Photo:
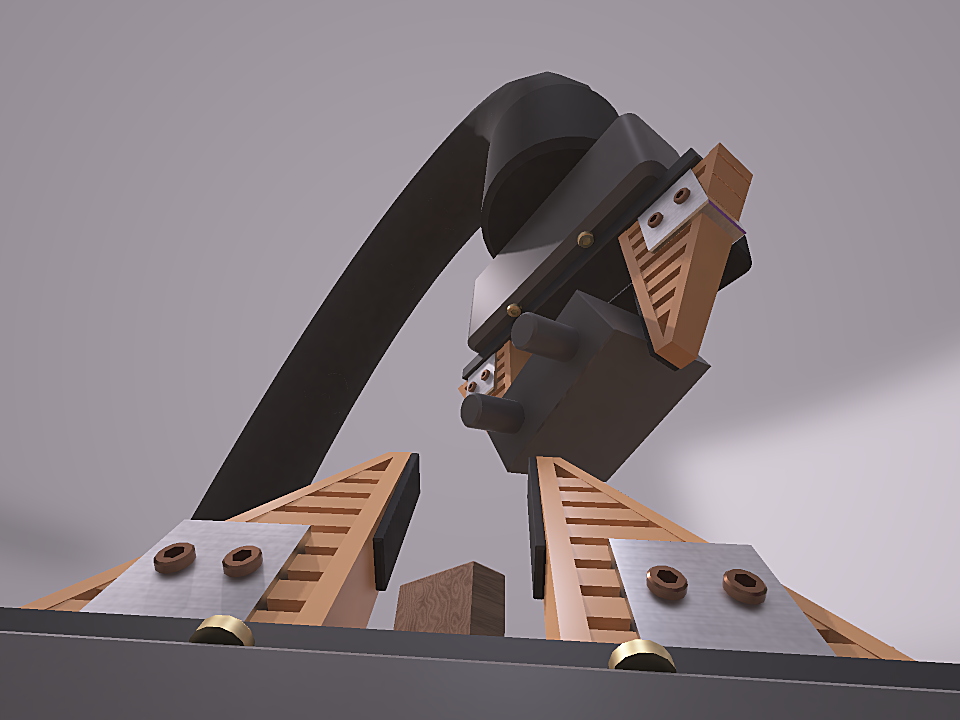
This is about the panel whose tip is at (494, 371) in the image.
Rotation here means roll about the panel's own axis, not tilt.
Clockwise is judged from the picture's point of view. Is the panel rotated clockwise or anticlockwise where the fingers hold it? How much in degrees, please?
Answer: 18° anticlockwise
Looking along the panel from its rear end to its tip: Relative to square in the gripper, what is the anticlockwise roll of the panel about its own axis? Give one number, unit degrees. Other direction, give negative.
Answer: -18
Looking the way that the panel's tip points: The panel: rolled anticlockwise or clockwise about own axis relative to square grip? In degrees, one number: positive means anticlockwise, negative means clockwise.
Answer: -18
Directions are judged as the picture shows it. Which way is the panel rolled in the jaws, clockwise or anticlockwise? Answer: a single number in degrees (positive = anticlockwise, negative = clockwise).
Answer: 18
